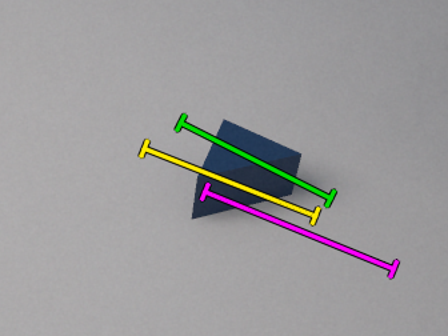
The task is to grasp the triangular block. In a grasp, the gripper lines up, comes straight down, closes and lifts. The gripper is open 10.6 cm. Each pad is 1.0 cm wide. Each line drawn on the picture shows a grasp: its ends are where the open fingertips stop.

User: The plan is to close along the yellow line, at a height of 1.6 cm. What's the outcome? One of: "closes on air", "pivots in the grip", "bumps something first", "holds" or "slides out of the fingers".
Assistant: holds
